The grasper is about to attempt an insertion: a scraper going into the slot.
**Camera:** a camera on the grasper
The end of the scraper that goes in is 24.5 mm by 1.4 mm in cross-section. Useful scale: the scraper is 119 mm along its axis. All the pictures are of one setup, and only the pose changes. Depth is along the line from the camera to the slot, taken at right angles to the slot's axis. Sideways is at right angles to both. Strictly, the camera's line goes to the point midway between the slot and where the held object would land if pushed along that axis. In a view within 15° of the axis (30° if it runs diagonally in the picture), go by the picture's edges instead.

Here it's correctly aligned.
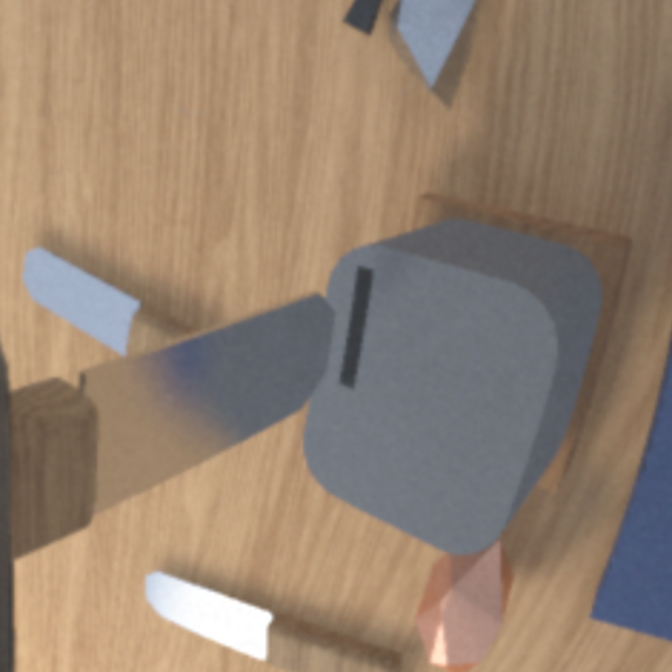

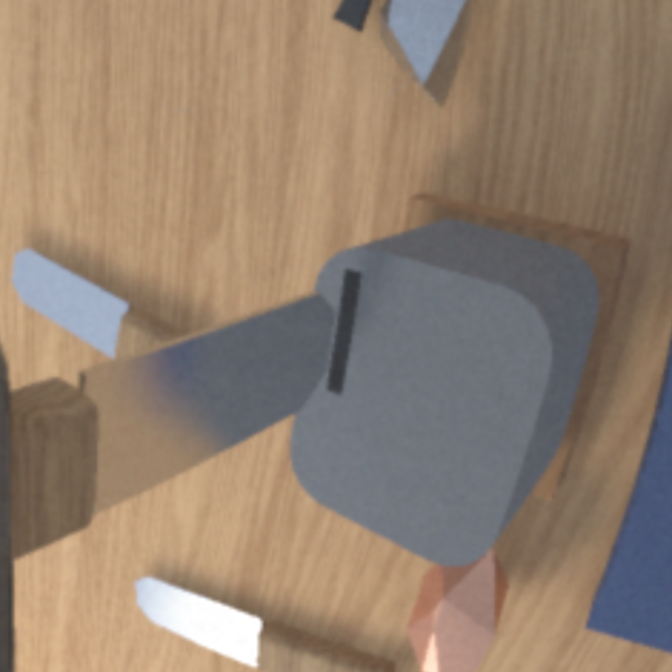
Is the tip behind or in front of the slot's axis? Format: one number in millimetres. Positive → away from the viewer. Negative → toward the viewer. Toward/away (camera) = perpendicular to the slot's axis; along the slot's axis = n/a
0
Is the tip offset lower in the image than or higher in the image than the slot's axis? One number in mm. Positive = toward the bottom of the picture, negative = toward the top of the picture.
0
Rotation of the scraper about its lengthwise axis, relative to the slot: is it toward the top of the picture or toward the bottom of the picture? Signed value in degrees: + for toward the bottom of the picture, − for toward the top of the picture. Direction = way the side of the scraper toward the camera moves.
0

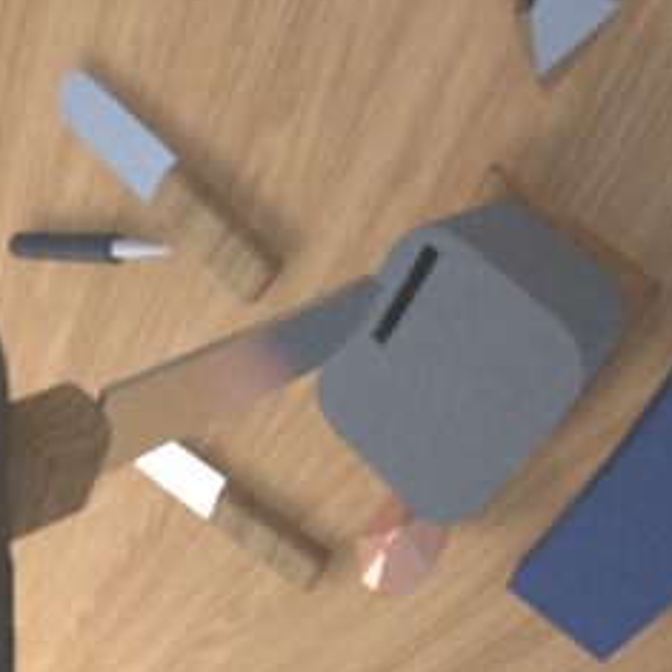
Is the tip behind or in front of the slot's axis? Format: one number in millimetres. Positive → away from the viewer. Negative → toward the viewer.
-6
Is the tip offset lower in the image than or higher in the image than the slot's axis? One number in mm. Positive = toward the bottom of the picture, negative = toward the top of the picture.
-1
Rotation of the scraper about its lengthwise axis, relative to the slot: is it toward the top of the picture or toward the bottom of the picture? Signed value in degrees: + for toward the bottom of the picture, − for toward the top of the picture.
3
